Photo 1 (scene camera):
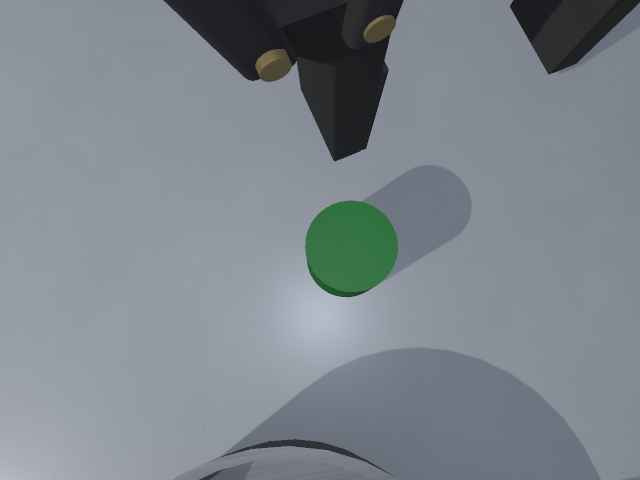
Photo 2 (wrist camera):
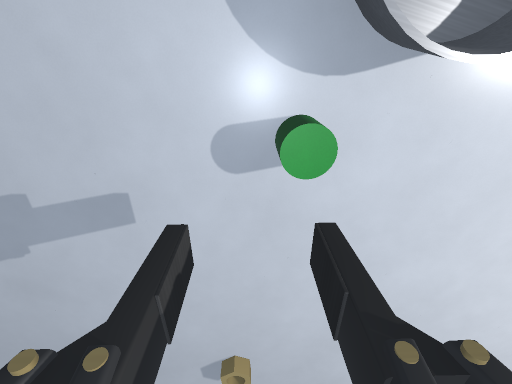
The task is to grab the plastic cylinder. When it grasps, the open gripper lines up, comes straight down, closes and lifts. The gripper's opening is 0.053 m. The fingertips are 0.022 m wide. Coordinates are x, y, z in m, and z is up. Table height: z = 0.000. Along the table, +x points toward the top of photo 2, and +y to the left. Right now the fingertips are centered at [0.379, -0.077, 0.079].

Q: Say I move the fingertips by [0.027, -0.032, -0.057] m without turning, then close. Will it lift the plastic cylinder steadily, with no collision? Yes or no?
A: Yes
